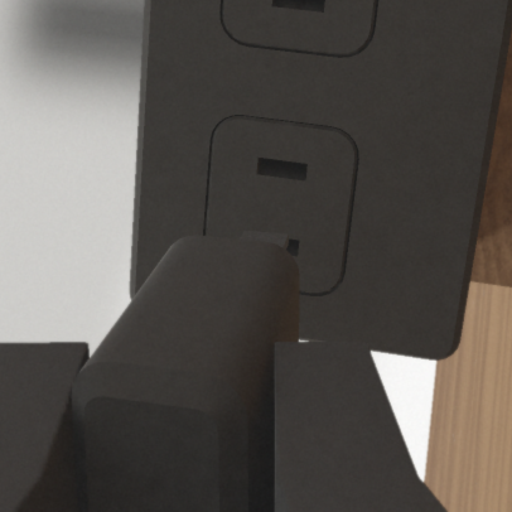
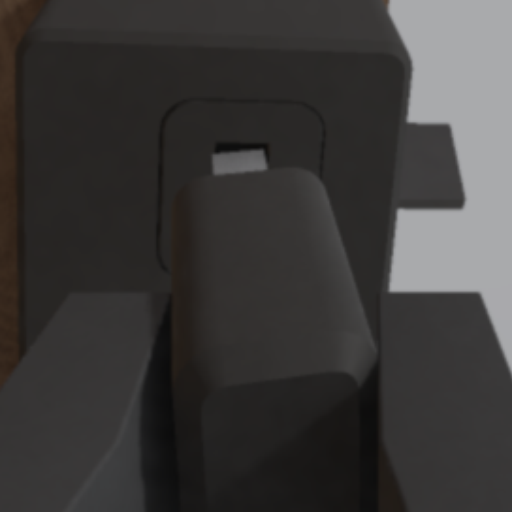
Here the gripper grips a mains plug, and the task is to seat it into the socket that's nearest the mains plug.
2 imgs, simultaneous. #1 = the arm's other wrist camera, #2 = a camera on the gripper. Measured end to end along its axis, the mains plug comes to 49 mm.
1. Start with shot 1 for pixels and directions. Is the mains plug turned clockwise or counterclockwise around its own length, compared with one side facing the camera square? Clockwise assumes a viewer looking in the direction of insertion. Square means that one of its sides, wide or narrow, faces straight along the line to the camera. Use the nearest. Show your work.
Across its tip, its midline runs from (245, 275) to (288, 279)
Square to the camera, that would run from (246, 268) to (287, 287)
So it's rolled about 21° counterclockwise
Answer: counterclockwise

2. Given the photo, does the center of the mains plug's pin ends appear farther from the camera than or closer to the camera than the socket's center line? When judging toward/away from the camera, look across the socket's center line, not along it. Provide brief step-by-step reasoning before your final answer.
Shot 1: tip at (266, 277), socket at (278, 207)
Shot 2: tip at (239, 201), socket at (240, 192)
Let g be the gap along the axis, d the offset away from shot 1's camera, and s the offset to the right in shot 1
s ≈ 1.3 mm
In shot 1 it looks 9.9 mm out along the axis: 0.42 g + 0.91 d - 0.01 s = 9.9
In shot 2 it looks 1.0 mm out along the axis: 0.48 g - 0.85 d - 0.2 s = 1.0
Solving: g = 12.1 mm, d = 5.3 mm
Answer: farther

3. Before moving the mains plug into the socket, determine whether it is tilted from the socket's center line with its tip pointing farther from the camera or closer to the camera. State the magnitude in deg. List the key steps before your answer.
If it were straight, the mains plug would be seen about 29° from end-on
It's seen about 29° from end-on
Its rear end leans 29 - 29 = 0°
Answer: 0°

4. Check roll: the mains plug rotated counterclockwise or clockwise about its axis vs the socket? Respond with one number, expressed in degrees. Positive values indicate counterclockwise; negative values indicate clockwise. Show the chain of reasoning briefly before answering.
Across its tip, its midline runs from (245, 275) to (288, 279)
Matched to the socket, that would run from (245, 273) to (288, 281)
So it's rolled about 5° counterclockwise
Answer: +5

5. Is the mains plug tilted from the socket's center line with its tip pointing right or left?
right

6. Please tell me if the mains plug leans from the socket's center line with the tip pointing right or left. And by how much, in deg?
4° right
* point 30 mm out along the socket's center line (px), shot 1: (247, 308)
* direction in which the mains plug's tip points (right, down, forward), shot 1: [0.21, -0.22, 0.95]
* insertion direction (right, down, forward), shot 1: [0.14, -0.24, 0.96]
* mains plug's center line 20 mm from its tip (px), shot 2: (253, 296)
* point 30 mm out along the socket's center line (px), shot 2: (241, 326)
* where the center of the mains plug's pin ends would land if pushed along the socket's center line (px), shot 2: (239, 157)
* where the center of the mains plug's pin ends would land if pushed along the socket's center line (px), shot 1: (277, 240)
